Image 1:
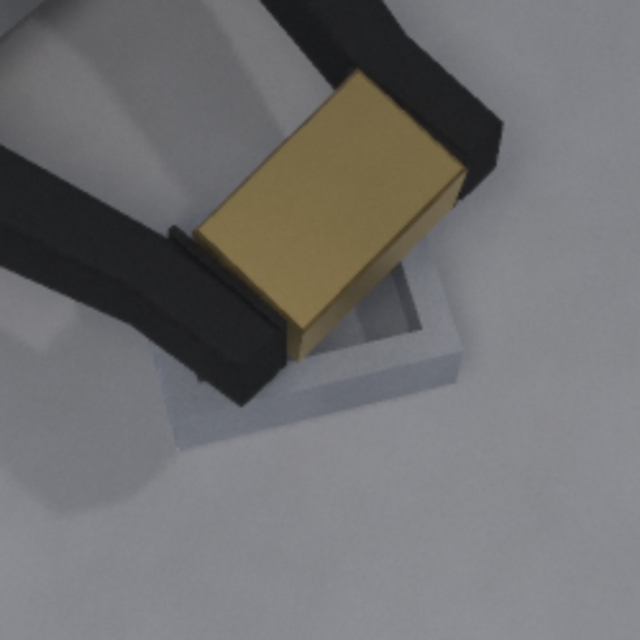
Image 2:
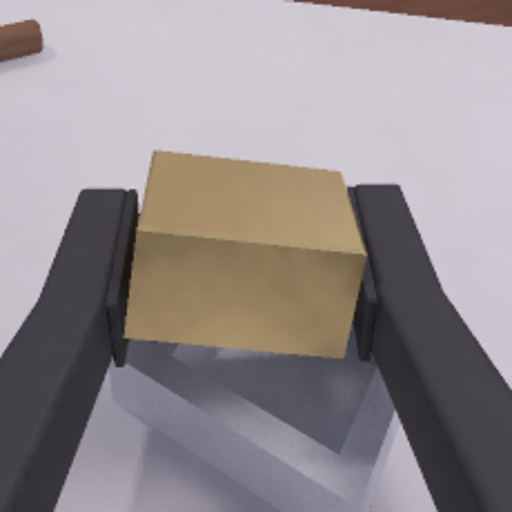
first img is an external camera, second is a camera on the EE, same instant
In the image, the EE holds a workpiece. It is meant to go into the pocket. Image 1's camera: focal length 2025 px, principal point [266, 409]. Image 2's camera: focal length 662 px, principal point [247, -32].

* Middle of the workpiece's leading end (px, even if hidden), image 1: [324, 237]
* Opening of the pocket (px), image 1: [291, 290]
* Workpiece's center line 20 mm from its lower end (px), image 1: [329, 204]
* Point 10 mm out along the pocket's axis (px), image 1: [292, 264]
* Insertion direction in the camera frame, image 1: [0.00, 0.38, 0.92]
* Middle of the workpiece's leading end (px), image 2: [233, 299]
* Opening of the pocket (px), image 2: [271, 337]
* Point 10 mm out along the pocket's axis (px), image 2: [272, 301]
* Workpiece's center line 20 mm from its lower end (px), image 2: [248, 210]
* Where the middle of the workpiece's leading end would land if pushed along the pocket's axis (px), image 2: [233, 335]
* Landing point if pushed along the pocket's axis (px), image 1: [322, 263]

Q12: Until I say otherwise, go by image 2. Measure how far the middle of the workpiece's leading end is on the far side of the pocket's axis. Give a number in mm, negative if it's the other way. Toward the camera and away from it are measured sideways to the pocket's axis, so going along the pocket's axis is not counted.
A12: 0.0

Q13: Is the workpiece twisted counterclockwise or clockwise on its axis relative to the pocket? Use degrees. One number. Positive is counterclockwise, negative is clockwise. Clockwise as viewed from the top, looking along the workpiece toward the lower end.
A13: 31

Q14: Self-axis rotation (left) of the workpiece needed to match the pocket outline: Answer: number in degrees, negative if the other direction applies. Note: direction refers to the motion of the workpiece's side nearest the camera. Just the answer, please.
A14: 31

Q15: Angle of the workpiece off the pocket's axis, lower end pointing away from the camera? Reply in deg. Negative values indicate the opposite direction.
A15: -9

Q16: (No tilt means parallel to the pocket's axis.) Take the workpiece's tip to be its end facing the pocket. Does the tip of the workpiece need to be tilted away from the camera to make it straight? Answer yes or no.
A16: yes

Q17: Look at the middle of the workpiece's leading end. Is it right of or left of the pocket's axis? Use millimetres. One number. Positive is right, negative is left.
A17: -7.6

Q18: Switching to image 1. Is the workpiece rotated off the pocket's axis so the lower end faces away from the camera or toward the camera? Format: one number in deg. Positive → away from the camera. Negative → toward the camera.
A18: 12

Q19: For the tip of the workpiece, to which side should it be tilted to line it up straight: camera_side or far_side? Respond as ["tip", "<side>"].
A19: ["tip", "camera_side"]
